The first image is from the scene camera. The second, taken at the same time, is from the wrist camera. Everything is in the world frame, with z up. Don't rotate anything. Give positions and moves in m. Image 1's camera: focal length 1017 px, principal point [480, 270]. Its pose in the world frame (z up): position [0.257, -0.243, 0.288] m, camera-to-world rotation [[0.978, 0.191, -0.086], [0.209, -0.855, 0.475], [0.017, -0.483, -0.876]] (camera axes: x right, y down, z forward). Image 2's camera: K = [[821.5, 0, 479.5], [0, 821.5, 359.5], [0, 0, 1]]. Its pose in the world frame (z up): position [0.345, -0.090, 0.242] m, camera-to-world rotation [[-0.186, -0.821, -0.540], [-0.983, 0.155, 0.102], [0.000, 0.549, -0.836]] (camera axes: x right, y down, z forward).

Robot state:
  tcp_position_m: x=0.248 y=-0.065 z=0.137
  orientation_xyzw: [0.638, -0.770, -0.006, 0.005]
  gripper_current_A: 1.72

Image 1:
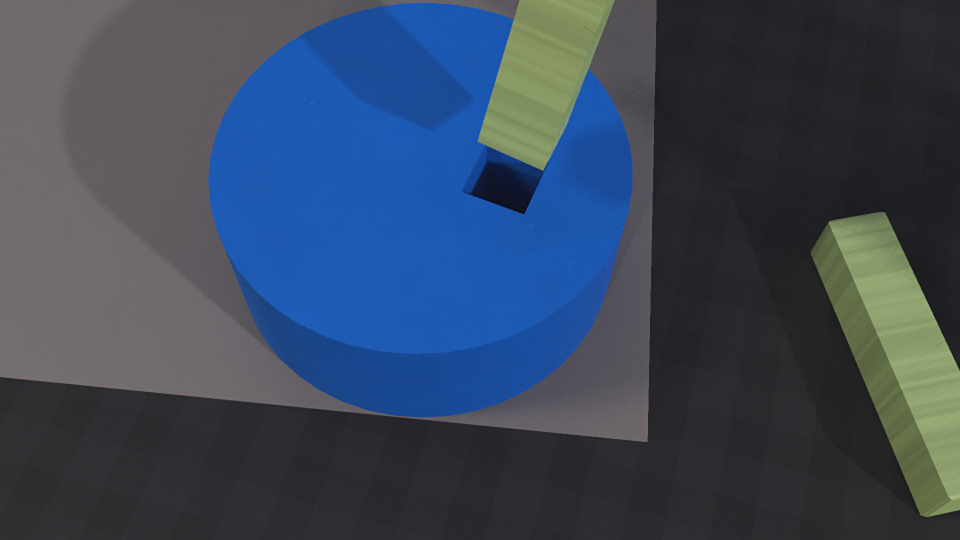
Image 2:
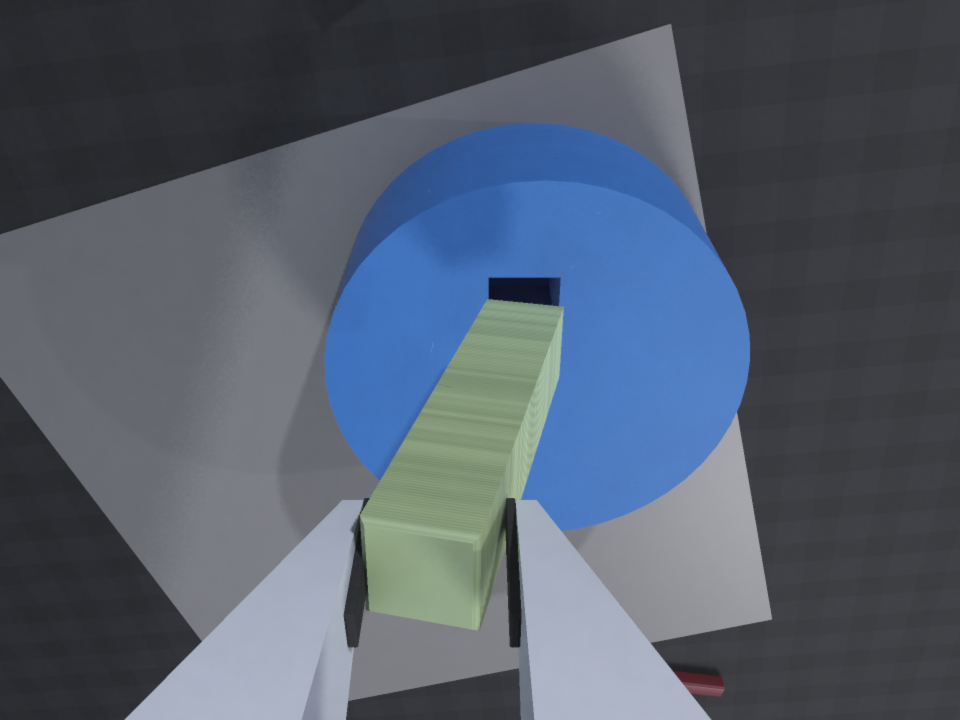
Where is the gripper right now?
x=0.248 y=-0.065 z=0.137
